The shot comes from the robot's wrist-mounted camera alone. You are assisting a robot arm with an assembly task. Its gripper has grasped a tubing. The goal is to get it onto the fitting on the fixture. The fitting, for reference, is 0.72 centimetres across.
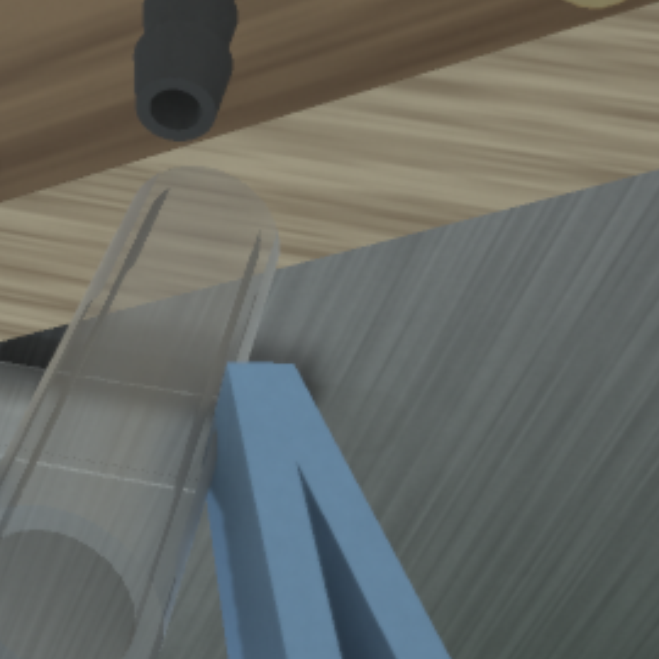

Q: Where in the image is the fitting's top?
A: (175, 109)
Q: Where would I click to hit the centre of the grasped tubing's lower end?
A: (202, 234)
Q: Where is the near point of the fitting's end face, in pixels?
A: (179, 78)
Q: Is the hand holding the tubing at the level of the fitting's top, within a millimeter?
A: no
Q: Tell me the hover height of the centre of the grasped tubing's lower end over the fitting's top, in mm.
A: 8
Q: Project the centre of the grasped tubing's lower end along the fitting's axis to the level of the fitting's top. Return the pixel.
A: (212, 152)
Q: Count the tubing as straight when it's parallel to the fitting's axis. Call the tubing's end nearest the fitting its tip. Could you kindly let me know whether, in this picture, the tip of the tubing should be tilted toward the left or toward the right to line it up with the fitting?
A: The tip should be tilted toward the left.
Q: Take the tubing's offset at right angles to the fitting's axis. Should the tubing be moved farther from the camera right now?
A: No
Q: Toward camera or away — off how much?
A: 3 mm away from the camera.
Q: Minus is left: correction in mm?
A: -3 mm
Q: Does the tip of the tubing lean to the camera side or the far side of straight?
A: It leans to the far side, by 14°.
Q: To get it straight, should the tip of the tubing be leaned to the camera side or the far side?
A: Lean it 14° to the camera side.
